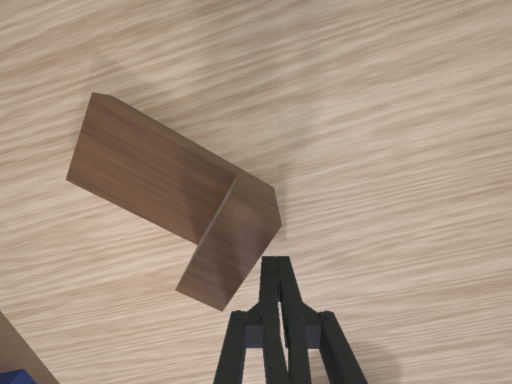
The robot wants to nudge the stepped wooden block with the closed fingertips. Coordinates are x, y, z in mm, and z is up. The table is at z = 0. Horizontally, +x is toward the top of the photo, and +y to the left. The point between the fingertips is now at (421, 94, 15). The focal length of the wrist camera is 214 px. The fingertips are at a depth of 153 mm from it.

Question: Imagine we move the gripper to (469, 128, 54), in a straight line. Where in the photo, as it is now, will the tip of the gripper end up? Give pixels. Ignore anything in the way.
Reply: (210, 230)

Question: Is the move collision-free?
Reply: No.
